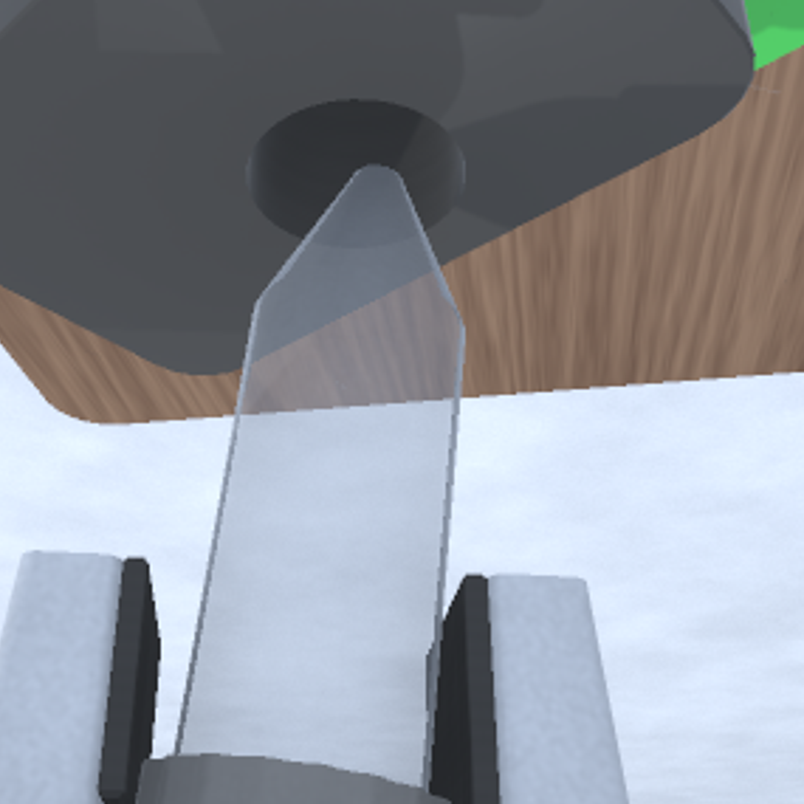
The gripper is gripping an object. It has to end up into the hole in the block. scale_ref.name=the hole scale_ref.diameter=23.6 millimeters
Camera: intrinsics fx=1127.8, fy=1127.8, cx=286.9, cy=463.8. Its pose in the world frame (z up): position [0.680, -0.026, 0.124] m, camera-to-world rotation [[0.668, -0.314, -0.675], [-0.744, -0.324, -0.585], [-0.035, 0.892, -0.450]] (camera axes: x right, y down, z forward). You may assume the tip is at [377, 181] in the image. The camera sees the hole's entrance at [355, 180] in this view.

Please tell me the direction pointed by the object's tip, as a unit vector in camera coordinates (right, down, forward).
[0.14, -0.89, 0.44]

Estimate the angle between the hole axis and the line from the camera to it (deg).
49°

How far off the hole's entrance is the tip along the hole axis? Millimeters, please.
2.7 mm

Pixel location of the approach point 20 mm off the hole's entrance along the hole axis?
[354, 336]

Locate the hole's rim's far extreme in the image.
[356, 248]

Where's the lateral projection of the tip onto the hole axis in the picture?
[355, 199]

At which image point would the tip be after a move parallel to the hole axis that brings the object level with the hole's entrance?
[377, 162]

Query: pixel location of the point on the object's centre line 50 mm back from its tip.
[317, 640]

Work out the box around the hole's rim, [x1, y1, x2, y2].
[247, 99, 466, 247]

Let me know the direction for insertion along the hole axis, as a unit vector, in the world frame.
[0.00, 0.00, -1.00]

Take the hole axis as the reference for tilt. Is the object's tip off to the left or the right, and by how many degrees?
The right, 6°

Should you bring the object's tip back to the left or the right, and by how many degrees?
The left, 6°

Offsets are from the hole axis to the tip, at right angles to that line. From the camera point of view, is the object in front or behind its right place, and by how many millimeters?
In front, 2.7 mm

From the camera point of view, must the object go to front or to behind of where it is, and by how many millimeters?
To behind, 2.7 mm
